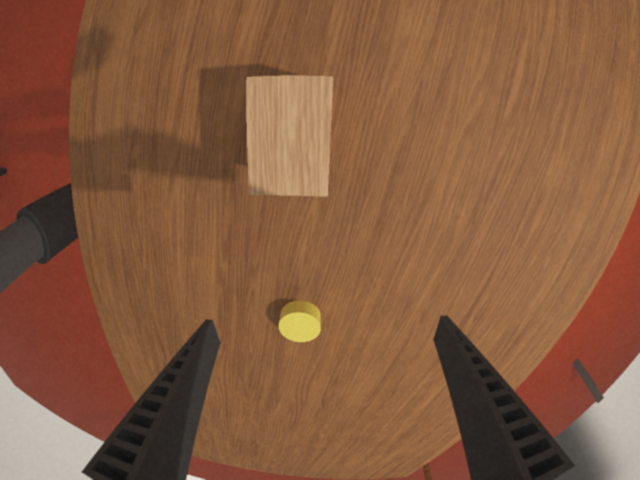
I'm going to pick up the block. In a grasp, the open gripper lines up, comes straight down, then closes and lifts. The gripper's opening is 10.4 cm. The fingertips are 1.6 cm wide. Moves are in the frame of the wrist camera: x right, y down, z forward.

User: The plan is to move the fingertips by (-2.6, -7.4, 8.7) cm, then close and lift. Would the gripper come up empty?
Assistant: Yes

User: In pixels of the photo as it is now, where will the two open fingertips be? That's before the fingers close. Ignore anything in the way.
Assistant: (223, 200) and (359, 195)

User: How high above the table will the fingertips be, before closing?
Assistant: 4.4 cm

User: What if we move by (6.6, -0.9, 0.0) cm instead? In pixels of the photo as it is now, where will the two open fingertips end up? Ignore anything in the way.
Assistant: (357, 317) and (539, 299)

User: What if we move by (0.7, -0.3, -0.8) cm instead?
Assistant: (224, 332) and (456, 325)
